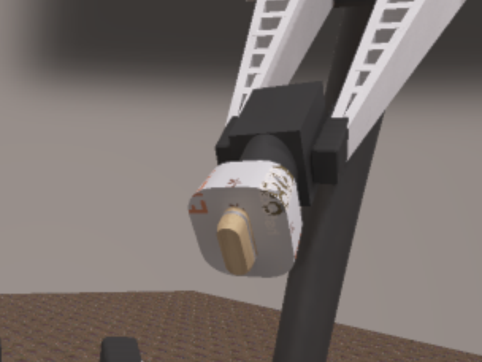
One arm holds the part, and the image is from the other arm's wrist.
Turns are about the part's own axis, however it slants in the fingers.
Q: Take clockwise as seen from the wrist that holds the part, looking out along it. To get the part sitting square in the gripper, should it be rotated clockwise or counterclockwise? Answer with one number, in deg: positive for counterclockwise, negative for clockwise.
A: 6

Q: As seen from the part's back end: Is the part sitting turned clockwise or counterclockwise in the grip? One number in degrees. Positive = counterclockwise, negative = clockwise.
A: -6

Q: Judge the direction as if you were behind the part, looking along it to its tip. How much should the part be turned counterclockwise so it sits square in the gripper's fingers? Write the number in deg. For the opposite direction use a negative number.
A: 6
